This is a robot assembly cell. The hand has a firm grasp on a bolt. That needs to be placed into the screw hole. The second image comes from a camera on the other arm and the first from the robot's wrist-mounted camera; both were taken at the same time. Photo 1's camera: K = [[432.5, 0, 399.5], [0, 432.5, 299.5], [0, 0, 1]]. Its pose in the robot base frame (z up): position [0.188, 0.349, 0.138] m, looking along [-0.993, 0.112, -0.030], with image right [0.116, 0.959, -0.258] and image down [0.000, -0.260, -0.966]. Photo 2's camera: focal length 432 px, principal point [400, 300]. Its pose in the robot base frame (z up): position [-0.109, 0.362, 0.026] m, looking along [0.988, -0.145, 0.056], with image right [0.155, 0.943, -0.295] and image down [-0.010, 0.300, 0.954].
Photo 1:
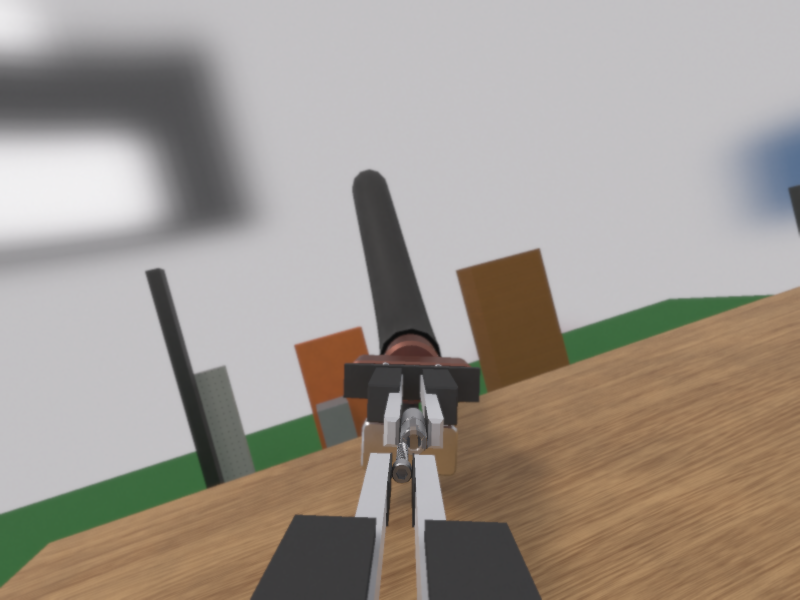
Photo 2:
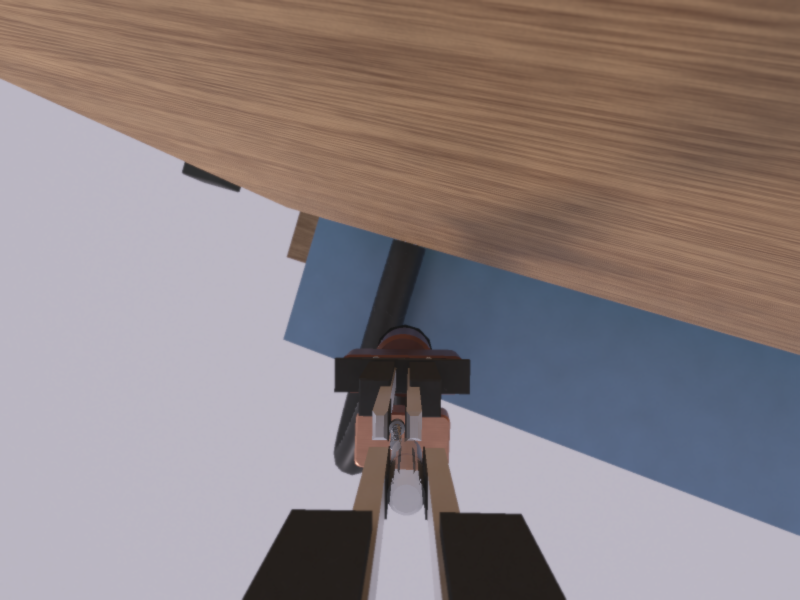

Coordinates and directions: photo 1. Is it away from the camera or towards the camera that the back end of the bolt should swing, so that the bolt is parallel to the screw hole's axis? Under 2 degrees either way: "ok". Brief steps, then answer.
Tip at [402, 447]
20 mm back along its center line: [401, 469]
If it were straight, that would be at [401, 469]
The difference has a component of 0.1 px away from the camera
At about 3.32 px/mm, that's 0.1 / 3.32 = 0.0 mm
Its back end leans asin(0.0 / 20) = 0° that way
Answer: ok
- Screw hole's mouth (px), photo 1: [413, 442]
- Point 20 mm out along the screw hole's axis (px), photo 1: [414, 462]
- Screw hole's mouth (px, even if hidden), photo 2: [406, 452]
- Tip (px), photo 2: [395, 445]
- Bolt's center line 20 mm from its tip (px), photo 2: [397, 428]
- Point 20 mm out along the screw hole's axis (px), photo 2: [406, 433]
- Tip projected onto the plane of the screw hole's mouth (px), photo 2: [394, 452]
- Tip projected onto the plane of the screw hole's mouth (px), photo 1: [402, 442]
